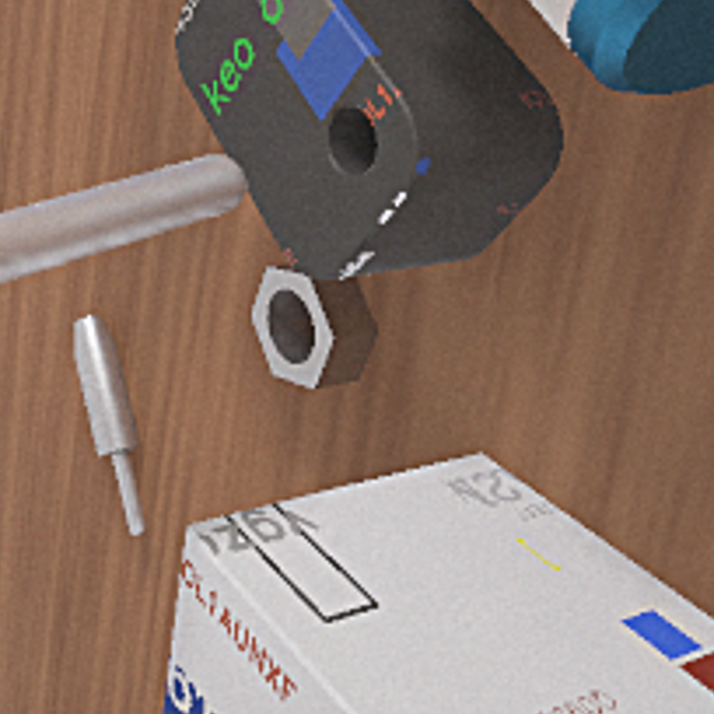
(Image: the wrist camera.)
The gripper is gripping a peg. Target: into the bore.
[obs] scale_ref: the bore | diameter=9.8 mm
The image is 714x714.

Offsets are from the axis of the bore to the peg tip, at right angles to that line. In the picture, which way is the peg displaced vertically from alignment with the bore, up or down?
Down

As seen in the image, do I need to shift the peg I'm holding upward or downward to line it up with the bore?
upward

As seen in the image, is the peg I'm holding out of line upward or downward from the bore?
downward

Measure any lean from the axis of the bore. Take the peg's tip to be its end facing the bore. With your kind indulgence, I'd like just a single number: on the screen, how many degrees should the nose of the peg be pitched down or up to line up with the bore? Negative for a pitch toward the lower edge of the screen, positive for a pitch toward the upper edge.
-8°

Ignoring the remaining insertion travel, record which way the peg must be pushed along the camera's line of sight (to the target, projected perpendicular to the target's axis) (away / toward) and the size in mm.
Away, 7 mm

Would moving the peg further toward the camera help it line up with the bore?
No

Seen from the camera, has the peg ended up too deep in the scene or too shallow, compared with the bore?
Too shallow

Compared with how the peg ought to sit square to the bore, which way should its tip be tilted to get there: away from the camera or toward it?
Toward it

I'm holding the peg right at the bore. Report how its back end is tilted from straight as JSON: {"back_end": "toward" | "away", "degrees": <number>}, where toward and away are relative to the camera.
{"back_end": "toward", "degrees": 6}

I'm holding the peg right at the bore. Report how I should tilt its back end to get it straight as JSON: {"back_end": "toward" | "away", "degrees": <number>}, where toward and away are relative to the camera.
{"back_end": "away", "degrees": 6}
